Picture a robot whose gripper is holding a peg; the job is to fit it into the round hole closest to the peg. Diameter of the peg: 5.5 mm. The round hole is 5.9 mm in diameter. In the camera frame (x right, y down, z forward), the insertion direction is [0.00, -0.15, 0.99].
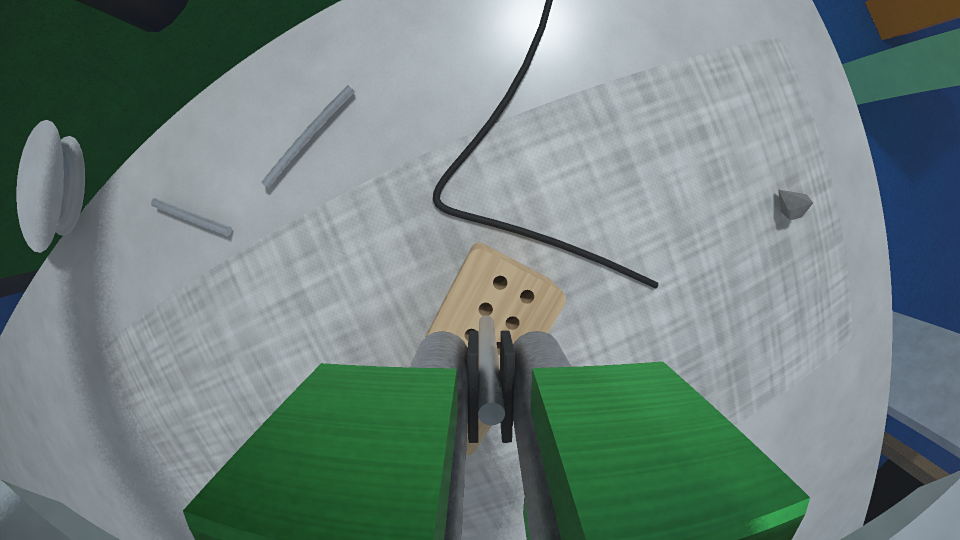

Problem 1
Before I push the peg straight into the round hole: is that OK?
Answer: Yes. It's lined up and straight, so push it straight in.
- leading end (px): (486,322)
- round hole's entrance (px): (485,309)
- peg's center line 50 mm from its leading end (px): (489,380)
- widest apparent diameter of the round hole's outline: 14 px
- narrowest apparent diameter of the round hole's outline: 14 px
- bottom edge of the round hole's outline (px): (485,316)
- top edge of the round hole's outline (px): (485,302)
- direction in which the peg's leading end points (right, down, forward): [0.00, -0.15, 0.99]
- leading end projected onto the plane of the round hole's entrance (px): (485,309)
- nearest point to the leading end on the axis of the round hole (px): (486,323)
